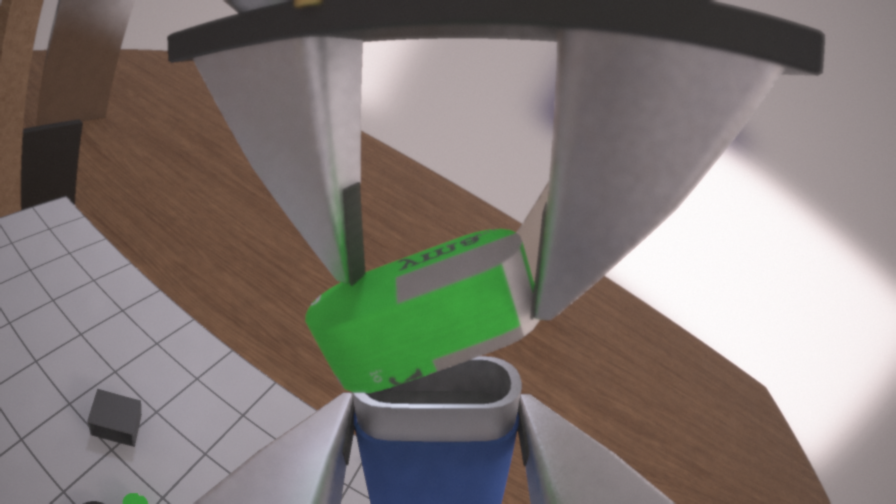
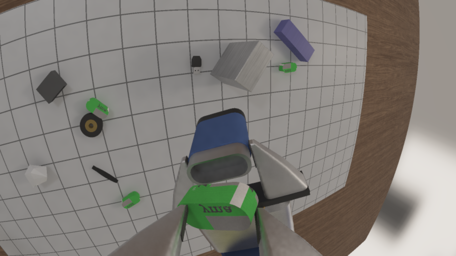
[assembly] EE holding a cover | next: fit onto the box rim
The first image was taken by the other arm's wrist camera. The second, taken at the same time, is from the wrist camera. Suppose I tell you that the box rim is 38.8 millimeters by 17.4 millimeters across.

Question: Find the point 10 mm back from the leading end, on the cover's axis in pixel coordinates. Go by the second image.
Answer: (214, 210)
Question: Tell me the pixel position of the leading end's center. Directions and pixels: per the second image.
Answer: (221, 197)
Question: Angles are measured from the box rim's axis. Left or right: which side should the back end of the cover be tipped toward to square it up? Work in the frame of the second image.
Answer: Right
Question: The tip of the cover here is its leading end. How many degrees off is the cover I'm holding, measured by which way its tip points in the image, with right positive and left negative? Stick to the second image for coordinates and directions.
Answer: 20°
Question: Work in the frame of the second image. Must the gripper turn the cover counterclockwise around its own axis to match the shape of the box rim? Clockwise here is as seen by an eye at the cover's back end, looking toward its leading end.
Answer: No
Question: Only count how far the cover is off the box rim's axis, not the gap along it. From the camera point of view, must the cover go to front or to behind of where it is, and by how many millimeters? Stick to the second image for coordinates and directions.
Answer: To front, 5.7 mm
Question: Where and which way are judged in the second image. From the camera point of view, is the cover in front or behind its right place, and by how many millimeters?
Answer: Behind, 5.7 mm
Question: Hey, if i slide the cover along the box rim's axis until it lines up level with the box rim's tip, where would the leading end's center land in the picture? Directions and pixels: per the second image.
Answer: (222, 177)
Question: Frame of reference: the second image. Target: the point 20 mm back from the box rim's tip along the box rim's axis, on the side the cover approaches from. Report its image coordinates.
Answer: (217, 194)
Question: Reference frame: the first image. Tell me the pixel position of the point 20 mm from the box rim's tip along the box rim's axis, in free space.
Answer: (437, 307)
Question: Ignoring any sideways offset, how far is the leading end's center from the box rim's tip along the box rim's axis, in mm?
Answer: 16.2 mm
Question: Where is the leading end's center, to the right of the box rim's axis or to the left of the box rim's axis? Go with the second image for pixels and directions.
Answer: Right
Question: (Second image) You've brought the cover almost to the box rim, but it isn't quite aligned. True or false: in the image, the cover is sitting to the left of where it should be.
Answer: False
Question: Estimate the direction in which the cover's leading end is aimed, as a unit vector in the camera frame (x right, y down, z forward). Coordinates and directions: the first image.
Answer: [0.33, 0.88, 0.34]
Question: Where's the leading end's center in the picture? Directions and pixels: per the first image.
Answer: (437, 340)
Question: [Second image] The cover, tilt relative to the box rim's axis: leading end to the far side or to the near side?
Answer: Near side
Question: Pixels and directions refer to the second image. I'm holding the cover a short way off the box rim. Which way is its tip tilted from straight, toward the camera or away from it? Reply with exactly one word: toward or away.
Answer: toward
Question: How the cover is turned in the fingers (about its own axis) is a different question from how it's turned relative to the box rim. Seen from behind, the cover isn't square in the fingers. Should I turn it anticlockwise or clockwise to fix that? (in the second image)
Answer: clockwise
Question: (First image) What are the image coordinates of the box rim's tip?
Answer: (436, 380)
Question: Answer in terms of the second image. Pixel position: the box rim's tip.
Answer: (218, 170)
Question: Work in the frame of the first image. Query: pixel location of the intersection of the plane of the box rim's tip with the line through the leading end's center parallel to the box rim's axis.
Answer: (437, 399)
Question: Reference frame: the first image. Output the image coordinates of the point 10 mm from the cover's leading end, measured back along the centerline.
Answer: (419, 297)
